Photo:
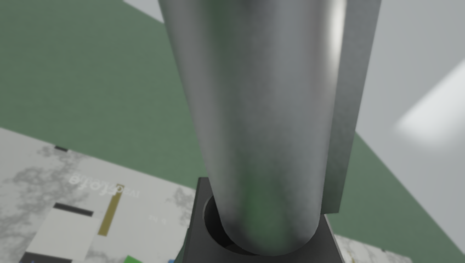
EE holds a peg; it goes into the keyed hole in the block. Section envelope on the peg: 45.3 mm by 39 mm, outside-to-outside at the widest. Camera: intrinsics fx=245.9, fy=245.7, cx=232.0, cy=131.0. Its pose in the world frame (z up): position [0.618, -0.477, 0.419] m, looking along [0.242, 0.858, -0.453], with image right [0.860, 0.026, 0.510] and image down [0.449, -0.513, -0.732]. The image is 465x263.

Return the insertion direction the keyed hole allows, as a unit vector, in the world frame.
[0.49, 0.00, -0.87]
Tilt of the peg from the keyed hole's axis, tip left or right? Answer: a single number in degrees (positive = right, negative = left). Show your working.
Tip at [268, 207]
50 mm back along its center line: [259, 98]
If it were straight, that would be at [283, 88]
The difference has a component of 23.8 px left
At about 3.52 px/mm, that's 23.8 / 3.52 = 6.8 mm
Its back end leans asin(6.8 / 50) = 8° that way, so its tip points right
=> 8
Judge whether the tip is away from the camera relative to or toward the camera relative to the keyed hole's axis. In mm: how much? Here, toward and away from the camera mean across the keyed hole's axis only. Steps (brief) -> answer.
Tip at [268, 207], keyed hole at [248, 212]
Gap along the axis ≈ 9.4 mm
Pushed straight in, it lands at [266, 222]
Its miss has a component of 7.7 px toward the camera
Scale that way ≈ 1.87 px/mm
Offset = 7.7 / 1.87 = 4.1 mm
=> toward, 4.1 mm
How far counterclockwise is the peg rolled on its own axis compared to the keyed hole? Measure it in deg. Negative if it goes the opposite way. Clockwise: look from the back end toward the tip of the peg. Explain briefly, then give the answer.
Across its tip, its midline runs from [212, 211] to [326, 202]
Matched to the keyed hole, that would run from [212, 211] to [326, 202]
So it's rolled about 0°
=> 0
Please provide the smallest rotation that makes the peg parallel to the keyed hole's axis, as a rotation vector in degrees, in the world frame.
[-5, 9, -3]
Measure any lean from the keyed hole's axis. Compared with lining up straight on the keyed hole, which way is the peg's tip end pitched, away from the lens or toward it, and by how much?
Away from the lens, 8°
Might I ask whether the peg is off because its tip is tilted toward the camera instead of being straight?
No
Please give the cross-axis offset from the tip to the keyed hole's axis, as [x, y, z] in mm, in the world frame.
[-6.1, 5.2, -3.5]
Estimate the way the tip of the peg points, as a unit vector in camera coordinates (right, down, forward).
[0.14, 0.79, 0.60]
